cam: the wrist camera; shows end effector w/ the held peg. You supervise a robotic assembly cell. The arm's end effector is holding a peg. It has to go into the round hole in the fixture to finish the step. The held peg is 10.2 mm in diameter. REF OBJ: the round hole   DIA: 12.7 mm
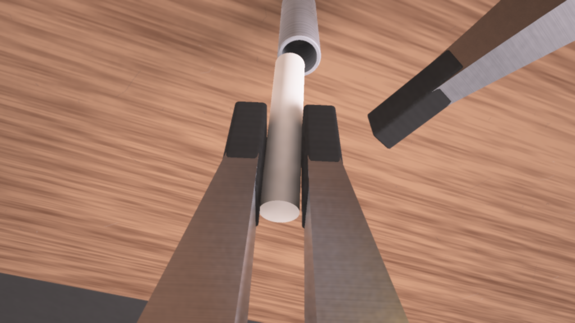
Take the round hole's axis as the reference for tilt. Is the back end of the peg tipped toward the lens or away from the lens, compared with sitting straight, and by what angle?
Away from the lens, 10°
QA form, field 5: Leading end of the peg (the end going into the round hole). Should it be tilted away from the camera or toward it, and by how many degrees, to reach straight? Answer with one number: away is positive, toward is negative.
10°
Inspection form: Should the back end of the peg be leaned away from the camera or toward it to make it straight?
The back end should be leaned 10° toward the camera.
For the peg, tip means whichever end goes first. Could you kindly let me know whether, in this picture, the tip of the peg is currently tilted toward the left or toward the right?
The tip is tilted toward the right.
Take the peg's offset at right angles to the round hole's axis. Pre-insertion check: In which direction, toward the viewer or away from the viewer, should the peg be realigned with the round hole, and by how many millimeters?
Toward the viewer, 1.4 mm
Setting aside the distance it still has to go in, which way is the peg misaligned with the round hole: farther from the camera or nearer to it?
Farther
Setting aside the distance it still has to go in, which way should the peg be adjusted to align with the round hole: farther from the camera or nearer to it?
Nearer
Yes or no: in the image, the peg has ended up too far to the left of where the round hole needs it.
Yes
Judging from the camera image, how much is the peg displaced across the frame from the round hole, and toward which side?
3.2 mm toward the left
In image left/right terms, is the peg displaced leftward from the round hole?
Yes
